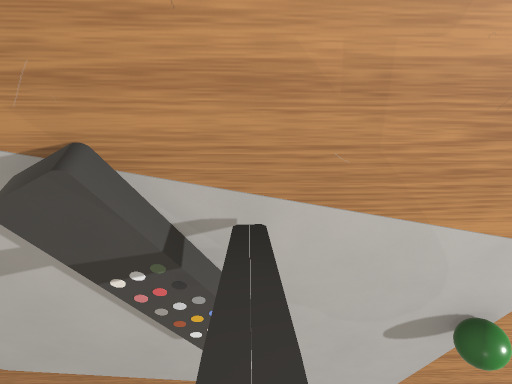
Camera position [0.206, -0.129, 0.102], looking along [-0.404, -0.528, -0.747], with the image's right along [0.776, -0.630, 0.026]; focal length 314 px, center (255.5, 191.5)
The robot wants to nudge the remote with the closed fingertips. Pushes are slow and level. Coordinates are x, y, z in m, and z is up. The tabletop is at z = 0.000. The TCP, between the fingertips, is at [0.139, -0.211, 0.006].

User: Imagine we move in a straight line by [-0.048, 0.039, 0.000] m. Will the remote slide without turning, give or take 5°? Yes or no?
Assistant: No

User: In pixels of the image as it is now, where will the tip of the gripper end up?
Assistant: [111, 229]

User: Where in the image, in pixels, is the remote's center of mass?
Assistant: [168, 280]
